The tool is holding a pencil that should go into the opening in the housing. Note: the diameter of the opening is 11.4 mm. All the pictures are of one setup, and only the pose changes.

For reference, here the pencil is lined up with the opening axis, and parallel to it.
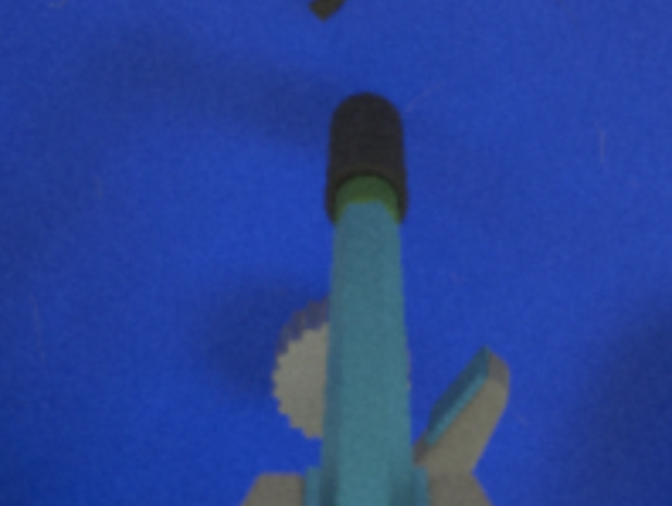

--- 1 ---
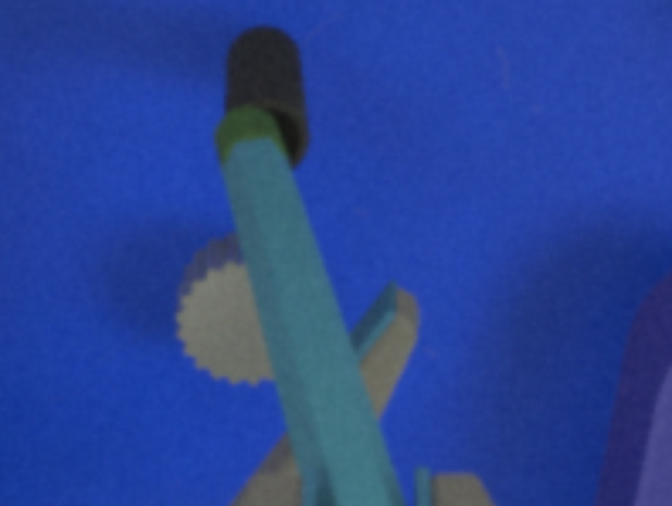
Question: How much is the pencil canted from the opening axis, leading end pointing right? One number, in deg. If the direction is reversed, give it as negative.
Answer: -7
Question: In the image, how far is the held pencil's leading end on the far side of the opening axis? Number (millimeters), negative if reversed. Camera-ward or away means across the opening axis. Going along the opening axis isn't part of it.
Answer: -2
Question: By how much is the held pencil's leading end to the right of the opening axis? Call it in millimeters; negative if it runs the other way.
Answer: -4
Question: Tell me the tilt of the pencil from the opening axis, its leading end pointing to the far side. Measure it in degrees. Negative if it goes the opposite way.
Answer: -5
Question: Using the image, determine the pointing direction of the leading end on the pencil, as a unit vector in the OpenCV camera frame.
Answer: [-0.19, -0.66, 0.73]

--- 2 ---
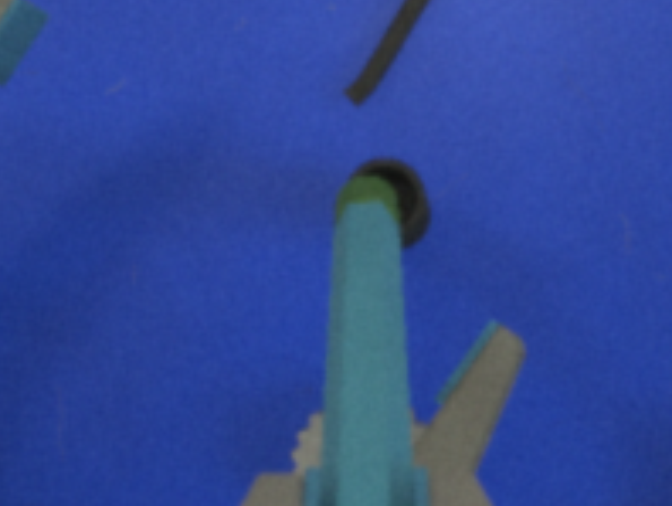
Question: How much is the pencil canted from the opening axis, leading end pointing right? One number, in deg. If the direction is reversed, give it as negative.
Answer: -3
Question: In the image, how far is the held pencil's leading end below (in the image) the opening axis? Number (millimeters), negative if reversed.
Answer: +1
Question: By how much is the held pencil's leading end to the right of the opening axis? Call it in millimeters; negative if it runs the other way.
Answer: -3
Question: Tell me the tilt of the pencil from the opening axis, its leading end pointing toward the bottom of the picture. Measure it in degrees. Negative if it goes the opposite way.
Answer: -24
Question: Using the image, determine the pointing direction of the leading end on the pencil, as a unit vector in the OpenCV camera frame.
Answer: [0.00, -0.56, 0.83]

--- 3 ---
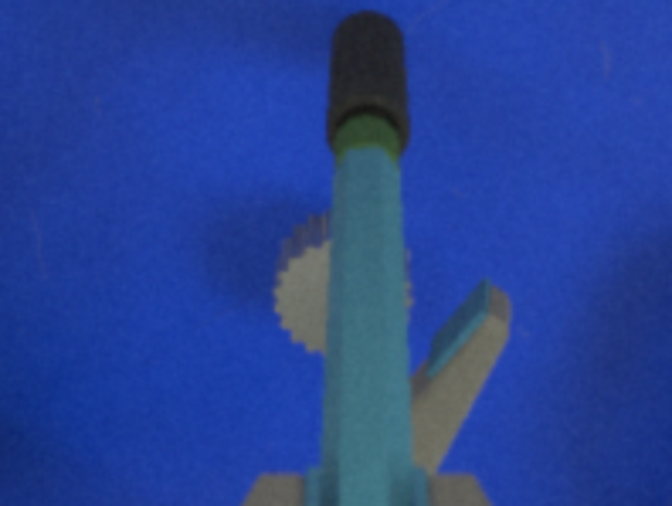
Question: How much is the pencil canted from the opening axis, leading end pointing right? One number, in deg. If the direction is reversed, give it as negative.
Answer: 0
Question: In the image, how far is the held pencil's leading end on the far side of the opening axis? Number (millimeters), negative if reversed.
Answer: 0
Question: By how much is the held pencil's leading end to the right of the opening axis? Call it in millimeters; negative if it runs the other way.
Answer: 0
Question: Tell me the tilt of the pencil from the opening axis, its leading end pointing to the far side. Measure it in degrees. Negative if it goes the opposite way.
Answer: 0
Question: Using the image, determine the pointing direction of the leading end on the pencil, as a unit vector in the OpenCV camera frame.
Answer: [0.00, -0.65, 0.76]

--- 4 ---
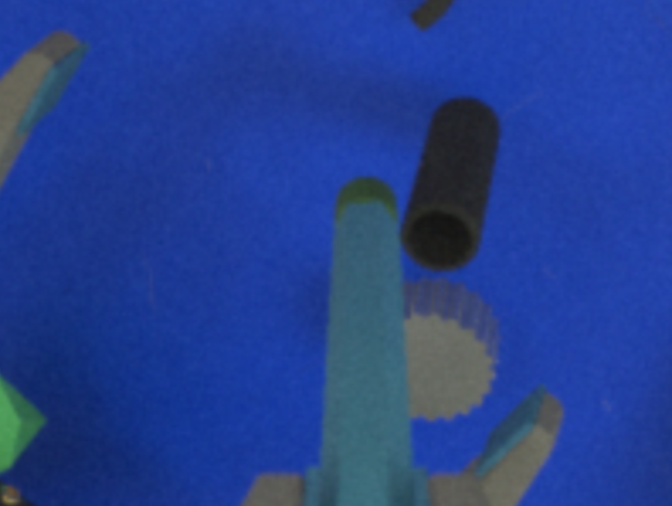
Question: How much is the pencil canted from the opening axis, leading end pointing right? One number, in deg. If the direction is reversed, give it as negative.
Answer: -7
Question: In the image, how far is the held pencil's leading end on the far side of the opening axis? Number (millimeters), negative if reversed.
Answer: -7
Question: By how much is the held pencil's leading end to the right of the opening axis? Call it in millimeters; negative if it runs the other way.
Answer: -14
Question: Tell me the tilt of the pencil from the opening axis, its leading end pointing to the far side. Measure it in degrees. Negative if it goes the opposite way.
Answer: +11
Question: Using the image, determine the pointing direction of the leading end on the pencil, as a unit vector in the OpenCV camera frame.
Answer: [0.00, -0.56, 0.83]

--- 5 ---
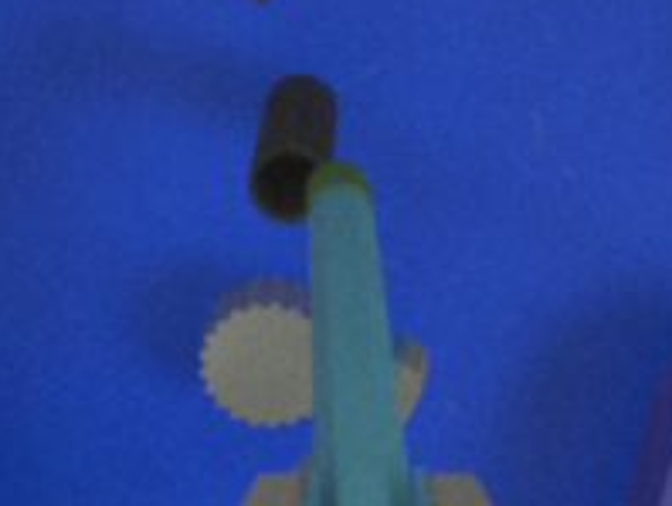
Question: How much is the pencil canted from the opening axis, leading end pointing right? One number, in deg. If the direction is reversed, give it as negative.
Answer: -3
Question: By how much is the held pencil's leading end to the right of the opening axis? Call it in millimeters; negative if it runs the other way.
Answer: +8
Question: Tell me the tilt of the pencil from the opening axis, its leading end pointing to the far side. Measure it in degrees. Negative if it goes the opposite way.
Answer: -1
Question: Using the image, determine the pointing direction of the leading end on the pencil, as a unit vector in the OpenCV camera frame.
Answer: [-0.05, -0.58, 0.81]

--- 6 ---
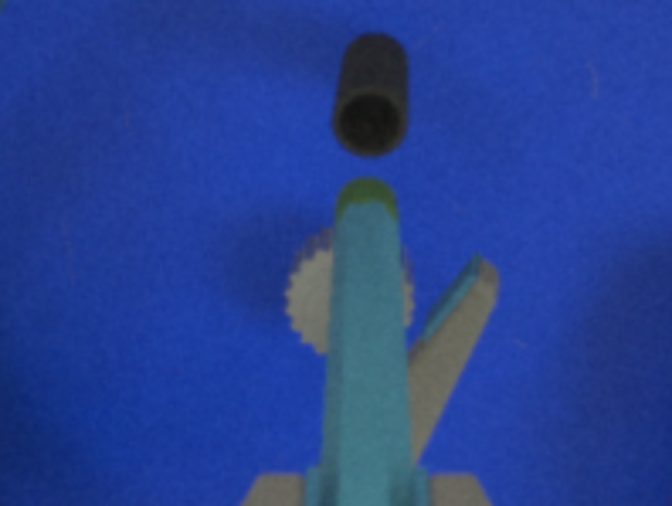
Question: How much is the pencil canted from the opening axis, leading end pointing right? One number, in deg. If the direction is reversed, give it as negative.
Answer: -2
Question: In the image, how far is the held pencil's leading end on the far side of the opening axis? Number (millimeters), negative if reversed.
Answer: +6
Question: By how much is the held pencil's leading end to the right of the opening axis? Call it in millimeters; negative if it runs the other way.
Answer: +1
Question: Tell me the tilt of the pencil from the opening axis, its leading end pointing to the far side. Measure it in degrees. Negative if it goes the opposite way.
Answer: 0
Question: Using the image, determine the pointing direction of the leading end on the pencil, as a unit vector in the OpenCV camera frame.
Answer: [0.00, -0.56, 0.83]

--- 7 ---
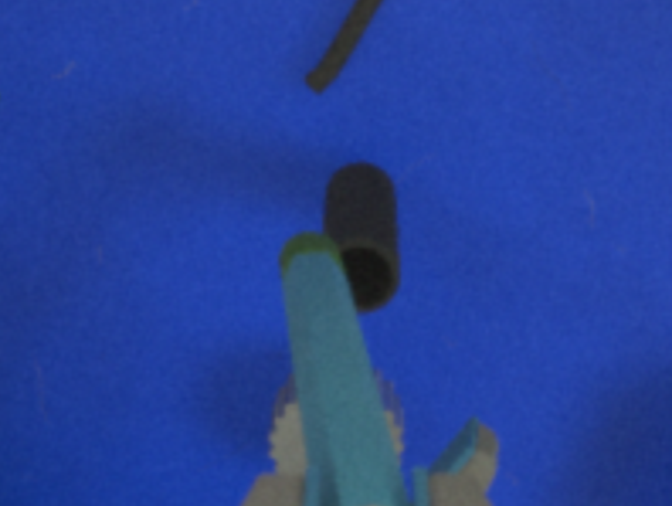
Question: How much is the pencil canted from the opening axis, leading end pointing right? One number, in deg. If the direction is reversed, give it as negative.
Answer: -5
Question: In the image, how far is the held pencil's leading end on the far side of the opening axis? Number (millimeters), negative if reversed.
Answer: -4
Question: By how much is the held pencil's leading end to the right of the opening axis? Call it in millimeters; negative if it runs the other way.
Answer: -9
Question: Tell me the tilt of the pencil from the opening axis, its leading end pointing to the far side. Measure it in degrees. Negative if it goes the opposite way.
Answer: +5
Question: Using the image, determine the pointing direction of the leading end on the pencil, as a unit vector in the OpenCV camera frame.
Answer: [-0.10, -0.47, 0.88]
